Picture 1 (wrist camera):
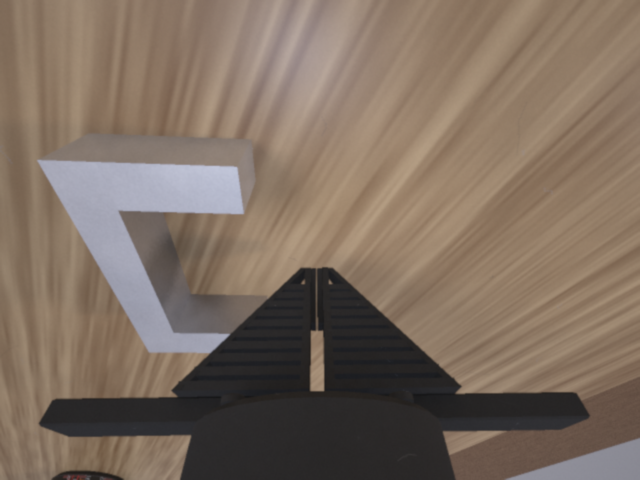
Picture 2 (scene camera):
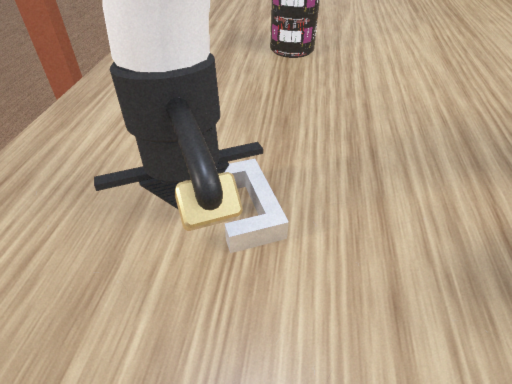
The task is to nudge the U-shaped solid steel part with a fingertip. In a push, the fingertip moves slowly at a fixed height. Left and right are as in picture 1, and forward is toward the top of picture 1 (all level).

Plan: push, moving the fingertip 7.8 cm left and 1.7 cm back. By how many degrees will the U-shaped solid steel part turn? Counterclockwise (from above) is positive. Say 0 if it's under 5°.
-23
